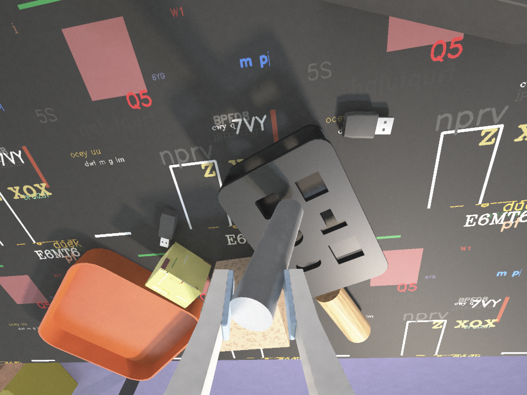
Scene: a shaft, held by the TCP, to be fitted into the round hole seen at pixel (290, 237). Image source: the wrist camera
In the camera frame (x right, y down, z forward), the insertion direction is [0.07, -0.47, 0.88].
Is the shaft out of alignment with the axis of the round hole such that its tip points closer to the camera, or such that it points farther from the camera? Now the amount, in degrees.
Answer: farther, 2.4°
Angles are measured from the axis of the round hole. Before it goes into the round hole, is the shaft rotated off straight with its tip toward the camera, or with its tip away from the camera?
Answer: It's rotated with its tip away from the camera.
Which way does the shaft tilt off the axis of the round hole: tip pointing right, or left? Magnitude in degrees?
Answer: right, 12.3°
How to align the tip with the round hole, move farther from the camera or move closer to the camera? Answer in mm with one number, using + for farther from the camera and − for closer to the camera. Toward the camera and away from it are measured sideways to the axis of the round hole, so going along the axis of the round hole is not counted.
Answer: 28.6
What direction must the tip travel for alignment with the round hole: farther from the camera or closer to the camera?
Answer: farther
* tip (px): (289, 210)
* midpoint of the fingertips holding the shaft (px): (258, 276)
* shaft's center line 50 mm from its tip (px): (271, 258)
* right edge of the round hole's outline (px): (303, 236)
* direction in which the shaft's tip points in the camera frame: [0.28, -0.43, 0.85]
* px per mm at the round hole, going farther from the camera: 1.1
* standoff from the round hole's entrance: 8.5 mm
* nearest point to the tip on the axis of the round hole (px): (291, 244)
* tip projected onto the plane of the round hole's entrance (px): (289, 204)
